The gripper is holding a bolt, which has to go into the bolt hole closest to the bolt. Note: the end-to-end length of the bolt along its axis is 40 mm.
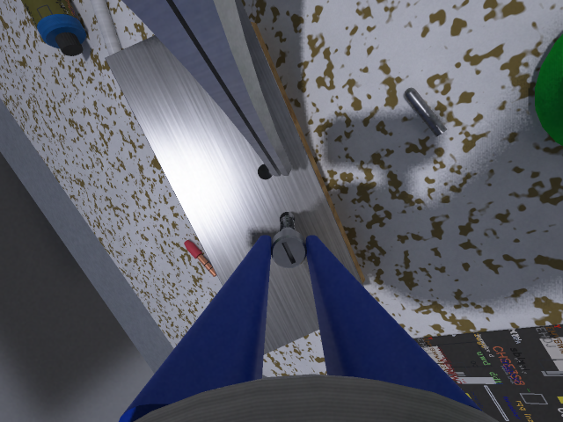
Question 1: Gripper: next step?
Swing the bolt's back end 3.7° right and 8.6° up in the image, pivoting on its tip. Move the bolt 0.9 mm right. Then slide it straight in.
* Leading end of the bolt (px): (287, 222)
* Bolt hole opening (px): (287, 219)
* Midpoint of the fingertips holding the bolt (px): (288, 244)
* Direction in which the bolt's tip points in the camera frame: [0.00, -0.28, 0.96]
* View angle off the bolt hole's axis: 10.7°
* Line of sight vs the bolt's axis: 18.8°
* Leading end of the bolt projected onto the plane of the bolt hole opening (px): (285, 219)
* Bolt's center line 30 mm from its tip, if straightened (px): (292, 234)
